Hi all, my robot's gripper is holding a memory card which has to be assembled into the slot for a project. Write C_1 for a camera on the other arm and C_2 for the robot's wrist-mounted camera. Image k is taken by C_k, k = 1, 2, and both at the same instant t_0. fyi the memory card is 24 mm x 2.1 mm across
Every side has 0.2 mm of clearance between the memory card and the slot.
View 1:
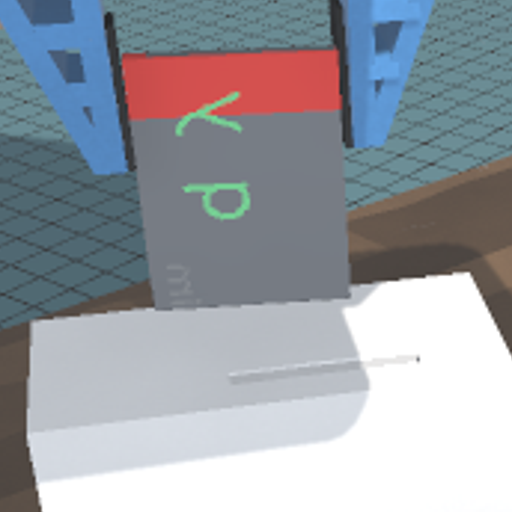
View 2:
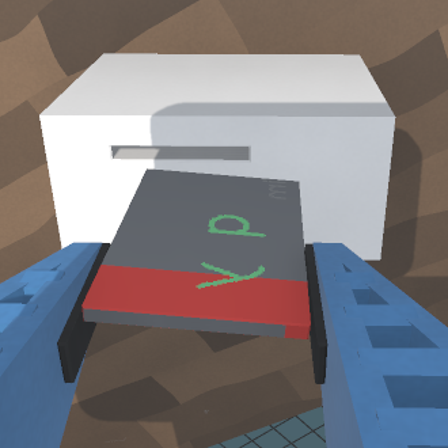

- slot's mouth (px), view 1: (325, 367)
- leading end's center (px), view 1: (253, 301)
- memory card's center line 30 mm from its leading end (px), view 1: (232, 68)
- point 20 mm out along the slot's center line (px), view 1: (314, 226)
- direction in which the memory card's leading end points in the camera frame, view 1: [-0.01, 0.85, 0.53]
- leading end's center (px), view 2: (222, 180)
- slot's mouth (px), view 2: (180, 153)
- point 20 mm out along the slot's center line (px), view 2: (159, 213)
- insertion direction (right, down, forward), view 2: [0.02, -0.40, 0.92]
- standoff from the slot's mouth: 11.0 mm
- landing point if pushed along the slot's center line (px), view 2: (227, 150)
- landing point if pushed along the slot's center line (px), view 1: (261, 377)

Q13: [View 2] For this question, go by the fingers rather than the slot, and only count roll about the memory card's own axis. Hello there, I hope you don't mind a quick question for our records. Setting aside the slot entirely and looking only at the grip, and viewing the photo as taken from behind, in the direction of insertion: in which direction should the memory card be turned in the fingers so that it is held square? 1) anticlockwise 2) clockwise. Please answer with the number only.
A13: 1

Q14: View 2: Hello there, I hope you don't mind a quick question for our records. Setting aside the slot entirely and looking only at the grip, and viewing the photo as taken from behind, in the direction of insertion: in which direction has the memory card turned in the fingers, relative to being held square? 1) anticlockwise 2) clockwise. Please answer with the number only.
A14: 2

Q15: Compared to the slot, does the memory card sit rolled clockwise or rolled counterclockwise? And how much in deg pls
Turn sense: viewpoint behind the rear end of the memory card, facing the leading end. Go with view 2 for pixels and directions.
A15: clockwise, 5 deg

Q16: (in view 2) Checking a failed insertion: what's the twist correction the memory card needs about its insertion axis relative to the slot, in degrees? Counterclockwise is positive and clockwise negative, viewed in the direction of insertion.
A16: 5°

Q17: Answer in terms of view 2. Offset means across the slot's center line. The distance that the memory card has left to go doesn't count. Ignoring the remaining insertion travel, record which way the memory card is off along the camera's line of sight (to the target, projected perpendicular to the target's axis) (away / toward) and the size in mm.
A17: Toward, 2.8 mm

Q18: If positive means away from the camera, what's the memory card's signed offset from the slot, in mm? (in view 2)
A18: -2.8 mm

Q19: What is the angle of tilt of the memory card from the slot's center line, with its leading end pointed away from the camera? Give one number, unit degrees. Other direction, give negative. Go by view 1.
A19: 0
